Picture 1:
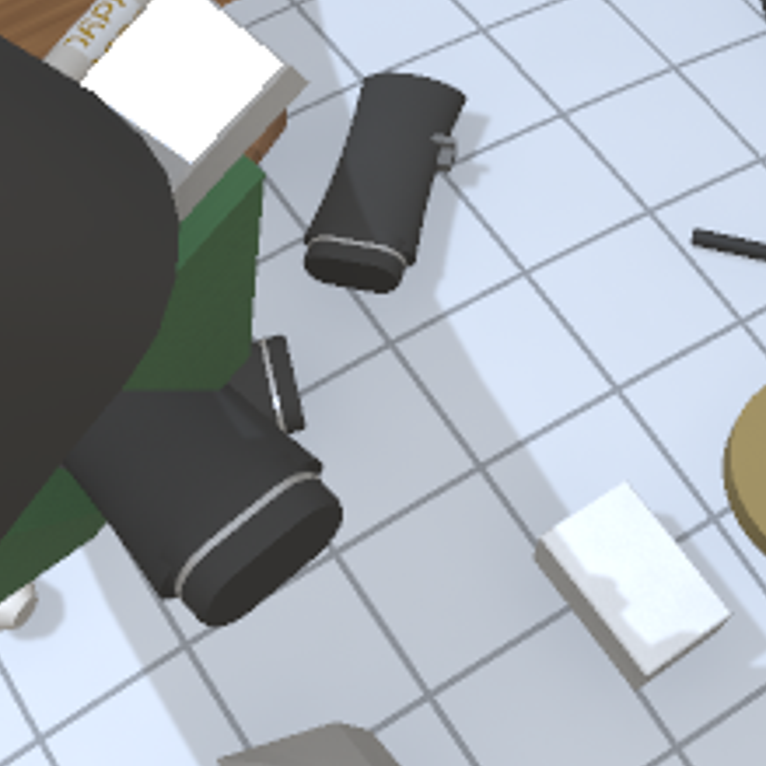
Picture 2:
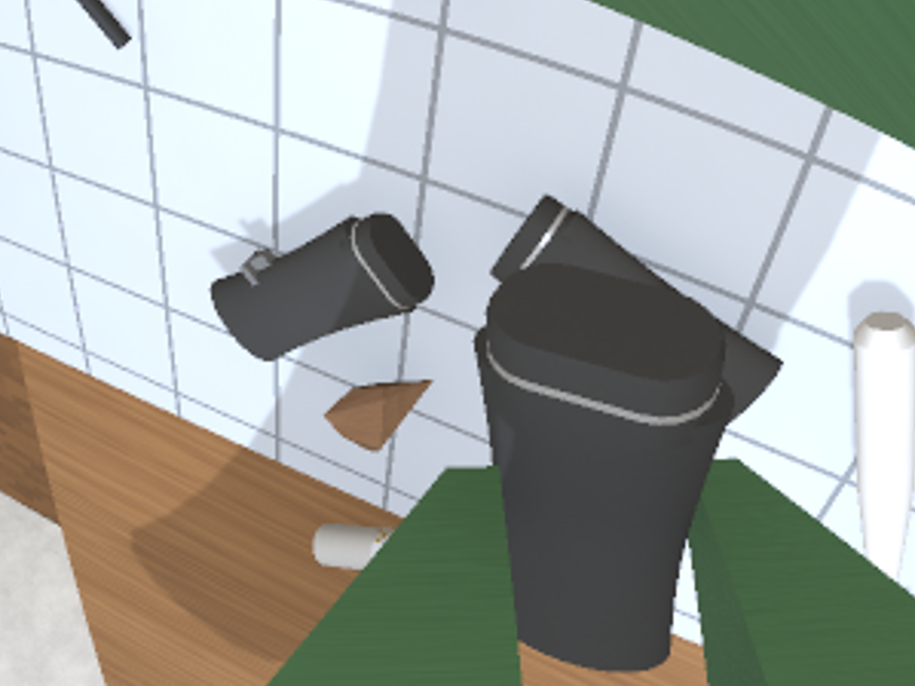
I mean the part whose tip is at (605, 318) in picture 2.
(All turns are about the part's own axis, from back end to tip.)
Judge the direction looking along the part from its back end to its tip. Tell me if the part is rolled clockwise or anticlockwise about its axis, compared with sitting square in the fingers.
anticlockwise

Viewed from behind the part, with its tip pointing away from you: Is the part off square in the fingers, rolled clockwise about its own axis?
no

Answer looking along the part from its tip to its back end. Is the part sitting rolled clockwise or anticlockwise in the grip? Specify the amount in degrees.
25 deg clockwise

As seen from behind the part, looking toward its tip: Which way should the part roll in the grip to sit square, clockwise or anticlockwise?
clockwise
